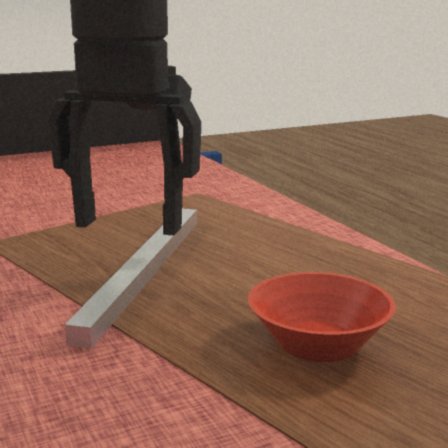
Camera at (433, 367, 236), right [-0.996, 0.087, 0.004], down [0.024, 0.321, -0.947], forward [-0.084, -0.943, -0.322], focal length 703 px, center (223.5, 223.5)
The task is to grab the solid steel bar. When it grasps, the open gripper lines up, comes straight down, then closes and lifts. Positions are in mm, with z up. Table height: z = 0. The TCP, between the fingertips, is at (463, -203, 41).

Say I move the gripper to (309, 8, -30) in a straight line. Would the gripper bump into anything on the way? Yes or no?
Yes
